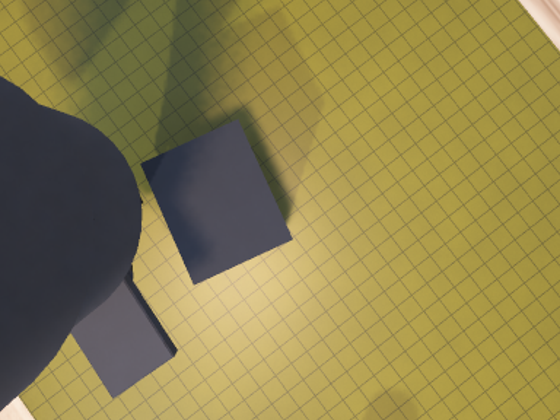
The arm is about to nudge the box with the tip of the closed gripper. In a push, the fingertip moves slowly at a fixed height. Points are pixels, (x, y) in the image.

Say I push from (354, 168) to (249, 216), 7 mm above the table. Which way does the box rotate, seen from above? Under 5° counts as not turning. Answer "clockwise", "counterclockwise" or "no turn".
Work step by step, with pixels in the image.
In the image, it goes mostly left.
The center of mass is at (220, 198).
The push's line passes below the center of mass.
Pushing left, below the center of mass, turns it clockwise.
Answer: clockwise
